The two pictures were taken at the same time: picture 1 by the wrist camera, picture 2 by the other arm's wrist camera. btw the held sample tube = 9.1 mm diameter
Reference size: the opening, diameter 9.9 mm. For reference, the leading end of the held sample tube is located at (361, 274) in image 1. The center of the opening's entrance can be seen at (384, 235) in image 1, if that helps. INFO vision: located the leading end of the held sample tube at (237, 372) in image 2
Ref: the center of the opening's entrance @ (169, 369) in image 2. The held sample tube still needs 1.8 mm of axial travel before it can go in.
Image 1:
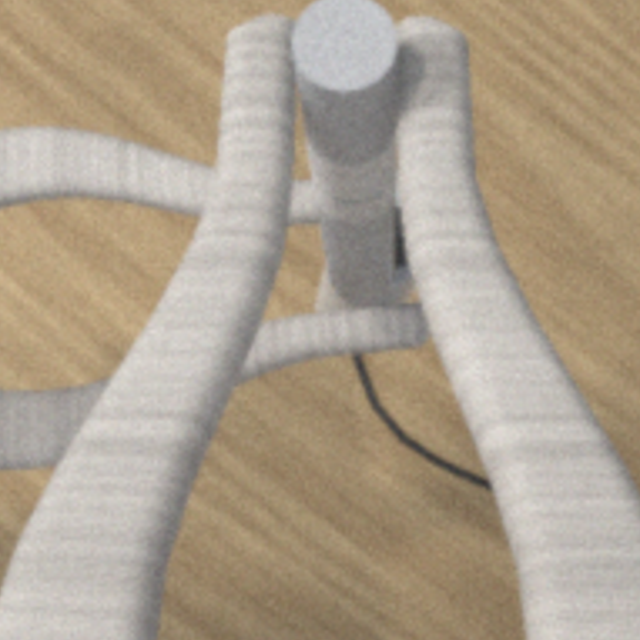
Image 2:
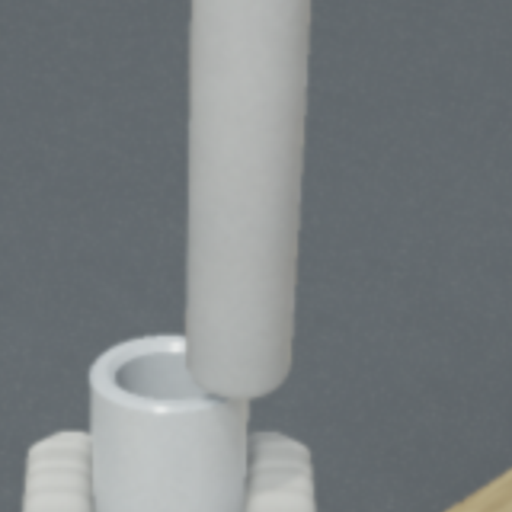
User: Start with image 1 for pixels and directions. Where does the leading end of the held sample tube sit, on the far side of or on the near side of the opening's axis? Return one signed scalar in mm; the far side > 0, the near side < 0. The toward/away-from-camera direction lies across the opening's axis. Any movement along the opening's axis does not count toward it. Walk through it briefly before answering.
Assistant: Image 1: tip at (361, 274), opening at (384, 235)
Image 2: tip at (237, 372), opening at (169, 369)
Let g be the gap along the axis, d the offset away from image 1's camera, and s the offset to the right in image 1
s ≈ -1.2 mm
In image 1 it looks -6.2 mm out along the axis: 0.28 g + 0.96 d + 0.01 s = -6.2
In image 2 it looks -0.2 mm out along the axis: 0.88 g + 0.18 d + 0.43 s = -0.2
Solving: g = 1.8 mm, d = -7.0 mm
=> -7.0

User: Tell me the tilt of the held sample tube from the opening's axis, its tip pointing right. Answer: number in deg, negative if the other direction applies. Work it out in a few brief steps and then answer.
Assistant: Tip at (361, 274)
50 mm back along its center line: (353, 169)
If it were straight, that would be at (400, 162)
The difference has a component of 41.6 px left
At about 9.24 px/mm, that's 41.6 / 9.24 = 4.5 mm
Its rear end leans asin(4.5 / 50) = 5° that way, so its tip points right
=> +5

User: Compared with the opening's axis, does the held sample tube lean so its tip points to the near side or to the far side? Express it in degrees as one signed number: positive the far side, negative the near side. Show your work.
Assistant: Tip at (361, 274)
50 mm back along its center line: (353, 169)
If it were straight, that would be at (400, 162)
The difference has a component of 20.5 px to the near side
At about 8.68 px/mm, that's 20.5 / 8.68 = 2.4 mm
Its rear end leans asin(2.4 / 50) = 3° that way, so its tip points to the far side
=> +3

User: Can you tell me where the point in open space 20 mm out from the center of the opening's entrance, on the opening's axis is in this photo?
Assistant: (400, 194)

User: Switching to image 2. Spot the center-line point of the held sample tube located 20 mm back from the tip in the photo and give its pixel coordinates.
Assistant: (245, 165)

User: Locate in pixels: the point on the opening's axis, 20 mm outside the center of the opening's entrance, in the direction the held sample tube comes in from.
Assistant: (169, 160)

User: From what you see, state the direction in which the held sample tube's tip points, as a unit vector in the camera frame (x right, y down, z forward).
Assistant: [-0.01, 0.84, 0.54]

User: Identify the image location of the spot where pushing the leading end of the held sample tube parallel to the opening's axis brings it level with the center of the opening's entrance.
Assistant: (237, 389)

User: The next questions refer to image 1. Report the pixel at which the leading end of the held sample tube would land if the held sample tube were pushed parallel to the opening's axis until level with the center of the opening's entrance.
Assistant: (360, 277)
